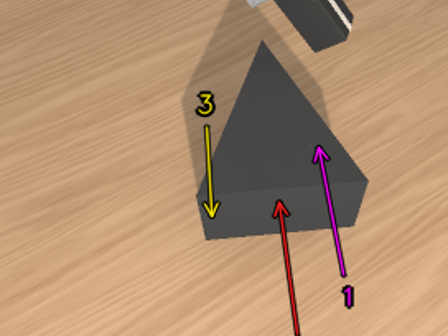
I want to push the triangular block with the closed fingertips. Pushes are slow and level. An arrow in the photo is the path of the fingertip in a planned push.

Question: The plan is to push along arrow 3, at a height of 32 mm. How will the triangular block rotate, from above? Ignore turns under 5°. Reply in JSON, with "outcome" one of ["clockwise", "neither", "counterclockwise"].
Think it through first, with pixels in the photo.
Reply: The push goes from (206, 126) to (211, 216).
In the photo, it goes mostly down.
The center of mass is at (274, 158). Projected to the push's height, it's at (274, 141).
The push's line passes left of the center of mass.
Pushing down, left of the center of mass, turns it counterclockwise.
Answer: {"outcome": "counterclockwise"}
